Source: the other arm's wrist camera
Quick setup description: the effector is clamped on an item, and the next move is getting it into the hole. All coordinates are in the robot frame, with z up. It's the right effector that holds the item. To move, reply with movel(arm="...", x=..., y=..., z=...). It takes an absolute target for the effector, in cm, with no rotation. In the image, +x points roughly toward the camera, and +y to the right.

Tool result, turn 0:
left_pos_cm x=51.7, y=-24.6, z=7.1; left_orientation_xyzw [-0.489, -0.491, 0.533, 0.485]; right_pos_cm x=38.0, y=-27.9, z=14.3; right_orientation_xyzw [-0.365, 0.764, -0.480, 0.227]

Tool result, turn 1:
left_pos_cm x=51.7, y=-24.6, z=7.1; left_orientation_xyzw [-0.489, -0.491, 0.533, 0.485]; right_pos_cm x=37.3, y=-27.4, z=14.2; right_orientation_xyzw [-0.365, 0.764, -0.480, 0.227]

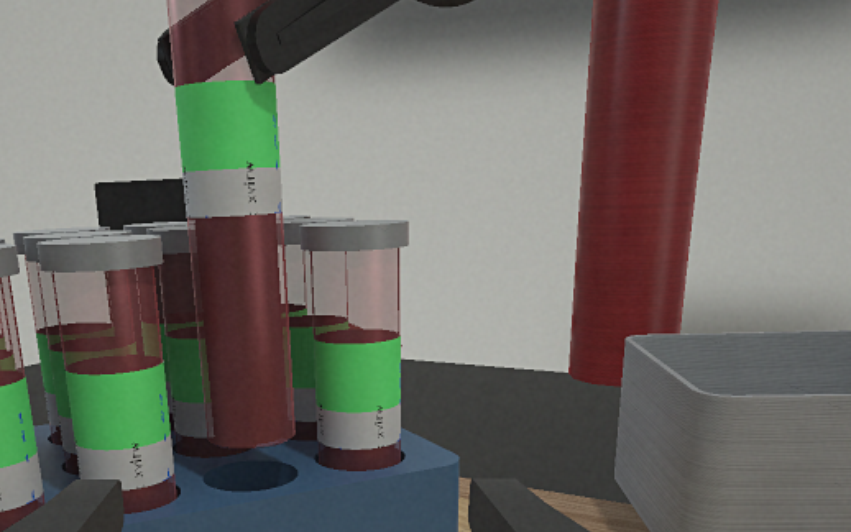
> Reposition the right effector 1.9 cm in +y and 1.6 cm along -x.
movel(arm="right", x=35.7, y=-25.5, z=14.2)
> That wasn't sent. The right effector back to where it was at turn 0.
movel(arm="right", x=38.0, y=-27.9, z=14.3)
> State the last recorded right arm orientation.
[-0.365, 0.764, -0.480, 0.227]
